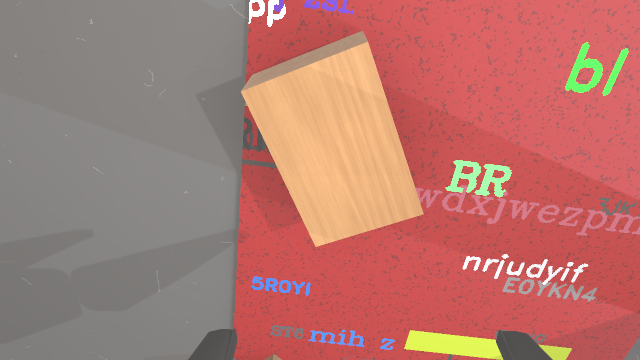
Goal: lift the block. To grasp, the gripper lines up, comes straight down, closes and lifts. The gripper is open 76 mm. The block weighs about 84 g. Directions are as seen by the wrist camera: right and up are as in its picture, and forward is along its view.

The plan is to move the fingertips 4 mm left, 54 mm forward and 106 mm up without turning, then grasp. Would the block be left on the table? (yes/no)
yes

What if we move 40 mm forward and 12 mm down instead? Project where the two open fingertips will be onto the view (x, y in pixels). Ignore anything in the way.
(257, 326) and (452, 327)
